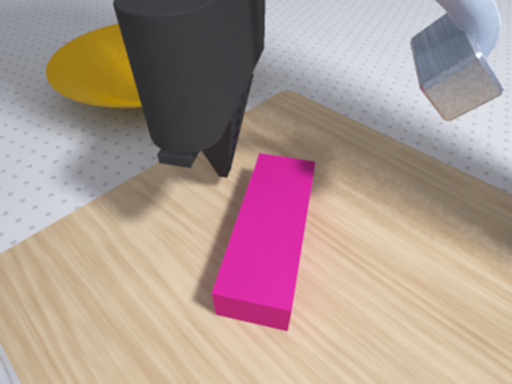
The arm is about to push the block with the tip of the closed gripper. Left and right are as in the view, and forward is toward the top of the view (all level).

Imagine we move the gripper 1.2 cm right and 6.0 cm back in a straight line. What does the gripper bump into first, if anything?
The block
